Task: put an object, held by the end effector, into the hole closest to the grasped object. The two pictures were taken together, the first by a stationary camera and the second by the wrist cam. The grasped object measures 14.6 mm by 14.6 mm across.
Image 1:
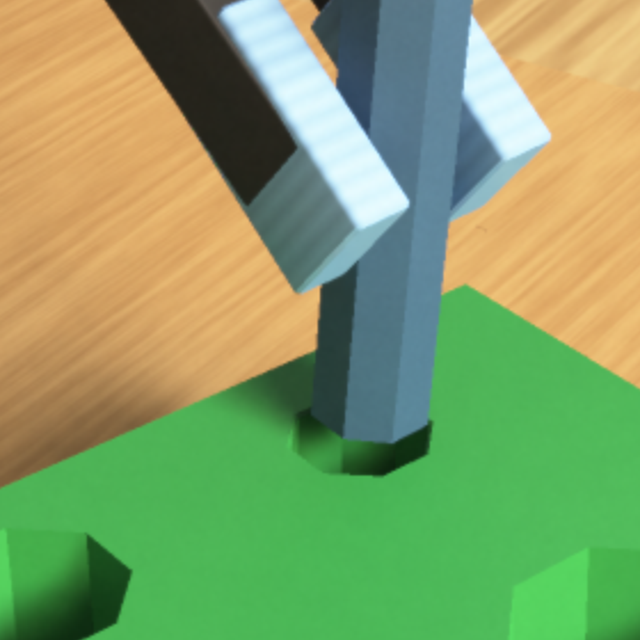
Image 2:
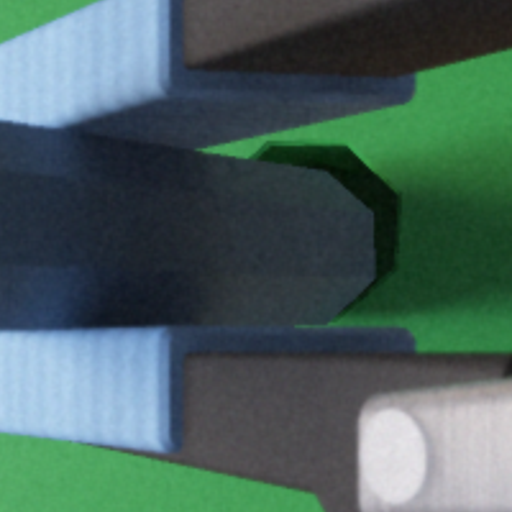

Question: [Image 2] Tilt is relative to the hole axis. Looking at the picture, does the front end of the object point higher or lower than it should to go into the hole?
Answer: higher
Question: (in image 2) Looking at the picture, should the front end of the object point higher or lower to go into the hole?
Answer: lower
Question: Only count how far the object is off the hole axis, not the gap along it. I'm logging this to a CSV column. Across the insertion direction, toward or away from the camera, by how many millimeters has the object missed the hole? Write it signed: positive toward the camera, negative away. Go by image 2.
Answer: 0.7
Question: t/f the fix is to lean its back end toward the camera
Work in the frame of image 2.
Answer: true
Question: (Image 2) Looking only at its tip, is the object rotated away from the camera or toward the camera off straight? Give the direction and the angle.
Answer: Toward the camera, 6.1°
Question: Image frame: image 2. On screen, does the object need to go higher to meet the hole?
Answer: Yes
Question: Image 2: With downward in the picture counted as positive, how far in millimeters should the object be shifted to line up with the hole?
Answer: -1.9 mm
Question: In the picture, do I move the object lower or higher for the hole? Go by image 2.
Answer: Move it higher in the picture.
